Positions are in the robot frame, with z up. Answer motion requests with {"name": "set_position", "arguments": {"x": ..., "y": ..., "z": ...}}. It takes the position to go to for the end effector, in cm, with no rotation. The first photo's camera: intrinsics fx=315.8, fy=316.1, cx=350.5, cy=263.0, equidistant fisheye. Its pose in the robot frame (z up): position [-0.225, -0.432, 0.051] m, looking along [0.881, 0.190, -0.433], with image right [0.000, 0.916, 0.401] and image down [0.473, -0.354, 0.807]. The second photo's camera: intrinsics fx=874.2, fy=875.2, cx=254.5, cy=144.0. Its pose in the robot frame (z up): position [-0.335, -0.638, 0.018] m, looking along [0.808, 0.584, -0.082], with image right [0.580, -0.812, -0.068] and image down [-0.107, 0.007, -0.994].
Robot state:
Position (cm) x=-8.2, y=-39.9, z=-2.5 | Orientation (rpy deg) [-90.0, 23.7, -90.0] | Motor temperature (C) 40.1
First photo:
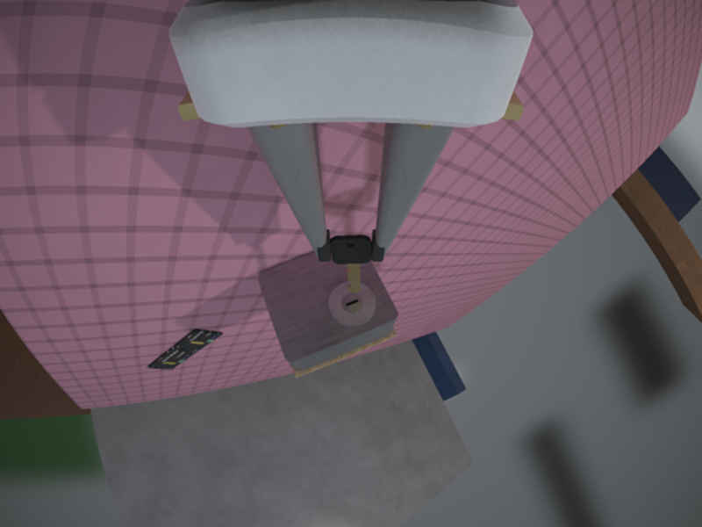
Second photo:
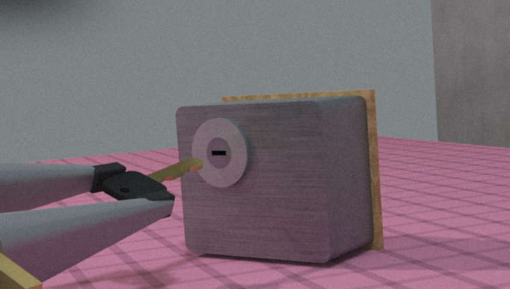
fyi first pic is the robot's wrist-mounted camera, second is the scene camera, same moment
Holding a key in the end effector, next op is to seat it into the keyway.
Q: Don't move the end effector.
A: {"name": "set_position", "arguments": {"x": -8.2, "y": -39.9, "z": -2.5}}

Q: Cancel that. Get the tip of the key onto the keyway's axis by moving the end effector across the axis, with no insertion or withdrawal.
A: {"name": "set_position", "arguments": {"x": -8.2, "y": -40.2, "z": -2.2}}
